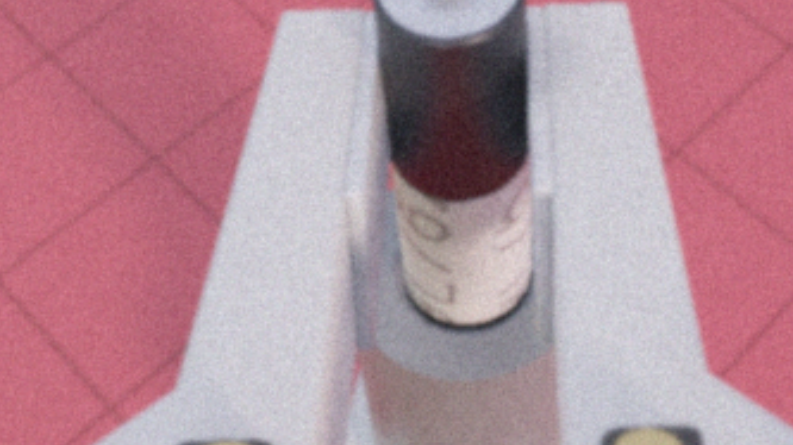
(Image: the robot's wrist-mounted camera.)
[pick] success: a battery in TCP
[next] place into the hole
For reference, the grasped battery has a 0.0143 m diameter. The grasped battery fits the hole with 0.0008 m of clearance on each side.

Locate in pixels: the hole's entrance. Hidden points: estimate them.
(467, 266)
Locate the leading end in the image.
(467, 266)
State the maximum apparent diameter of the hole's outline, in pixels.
135
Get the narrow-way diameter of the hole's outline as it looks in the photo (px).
120
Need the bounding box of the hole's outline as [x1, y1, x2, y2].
[400, 207, 534, 328]
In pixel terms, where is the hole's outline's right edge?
(534, 261)
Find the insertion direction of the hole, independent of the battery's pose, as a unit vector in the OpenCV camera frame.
[0.00, 0.69, 0.72]
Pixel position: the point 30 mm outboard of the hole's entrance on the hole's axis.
(458, 121)
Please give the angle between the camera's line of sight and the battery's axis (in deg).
30
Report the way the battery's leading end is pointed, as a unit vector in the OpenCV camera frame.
[0.00, 0.70, 0.71]
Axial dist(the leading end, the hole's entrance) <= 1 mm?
No
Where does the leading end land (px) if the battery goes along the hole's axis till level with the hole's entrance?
(469, 301)
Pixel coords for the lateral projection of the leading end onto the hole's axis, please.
(465, 231)
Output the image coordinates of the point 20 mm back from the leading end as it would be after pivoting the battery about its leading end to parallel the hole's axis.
(461, 168)
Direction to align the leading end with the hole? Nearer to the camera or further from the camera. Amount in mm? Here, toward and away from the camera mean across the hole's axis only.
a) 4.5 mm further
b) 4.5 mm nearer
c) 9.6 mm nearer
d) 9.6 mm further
a
